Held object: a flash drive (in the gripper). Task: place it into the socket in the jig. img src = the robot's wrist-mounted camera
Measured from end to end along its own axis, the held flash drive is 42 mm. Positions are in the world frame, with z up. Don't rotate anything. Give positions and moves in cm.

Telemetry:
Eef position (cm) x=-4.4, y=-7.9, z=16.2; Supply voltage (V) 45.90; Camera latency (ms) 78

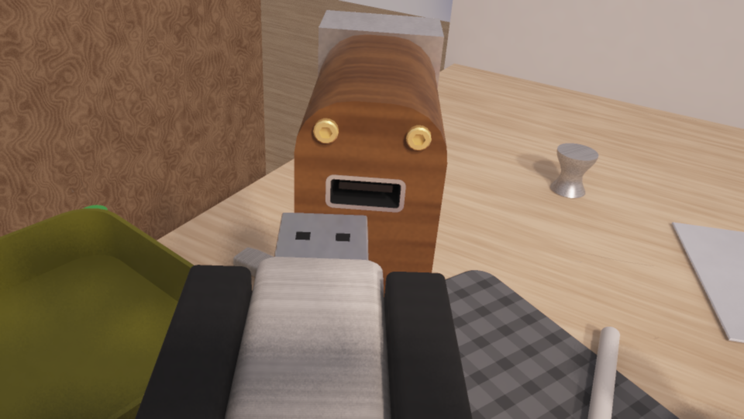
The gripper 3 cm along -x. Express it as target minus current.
x=-3.0, y=0.0, z=0.0
